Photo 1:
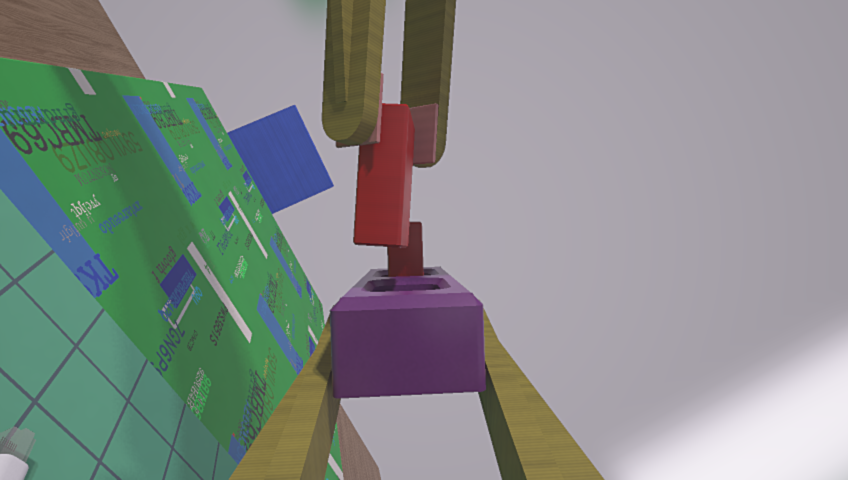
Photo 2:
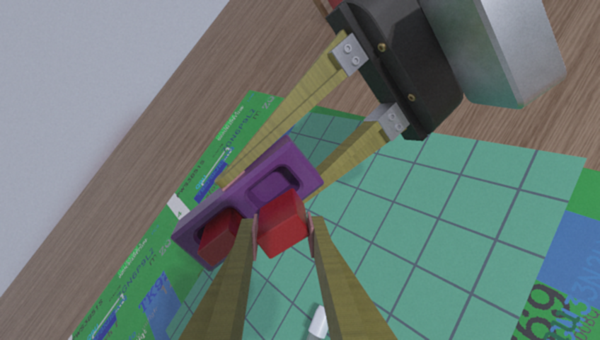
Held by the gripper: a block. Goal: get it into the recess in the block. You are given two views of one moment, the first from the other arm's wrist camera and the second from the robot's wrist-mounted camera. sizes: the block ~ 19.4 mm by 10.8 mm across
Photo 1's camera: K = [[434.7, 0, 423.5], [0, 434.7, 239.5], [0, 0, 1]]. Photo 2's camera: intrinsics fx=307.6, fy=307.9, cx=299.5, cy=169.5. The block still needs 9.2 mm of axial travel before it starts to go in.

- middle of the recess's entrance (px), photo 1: (406,283)
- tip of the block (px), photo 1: (382,246)
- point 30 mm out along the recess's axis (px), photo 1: (402,159)
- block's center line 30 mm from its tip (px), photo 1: (389,123)
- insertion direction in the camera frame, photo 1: [0.03, 1.00, 0.01]
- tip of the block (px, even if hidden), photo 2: (282,206)
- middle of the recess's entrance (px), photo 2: (274,191)
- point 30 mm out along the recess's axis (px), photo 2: (278,218)
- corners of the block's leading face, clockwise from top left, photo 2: (260,208), (292,188), (303,204), (272,223)
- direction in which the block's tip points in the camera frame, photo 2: [-0.07, -0.26, 0.96]
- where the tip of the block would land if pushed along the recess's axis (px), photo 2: (280,198)
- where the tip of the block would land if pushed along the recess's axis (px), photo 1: (383,284)

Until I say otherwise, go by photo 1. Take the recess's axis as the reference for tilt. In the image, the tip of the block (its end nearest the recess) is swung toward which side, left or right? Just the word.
left

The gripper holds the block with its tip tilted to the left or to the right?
The tip is tilted to the left.

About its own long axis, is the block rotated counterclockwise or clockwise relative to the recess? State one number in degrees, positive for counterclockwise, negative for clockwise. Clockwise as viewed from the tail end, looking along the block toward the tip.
-6

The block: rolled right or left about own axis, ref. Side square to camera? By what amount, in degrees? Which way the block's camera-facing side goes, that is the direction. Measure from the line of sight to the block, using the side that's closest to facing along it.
left, 8 deg

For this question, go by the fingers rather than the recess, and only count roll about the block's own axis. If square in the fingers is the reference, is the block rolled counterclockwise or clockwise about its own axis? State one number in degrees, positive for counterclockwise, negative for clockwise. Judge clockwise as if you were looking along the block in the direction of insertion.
+32
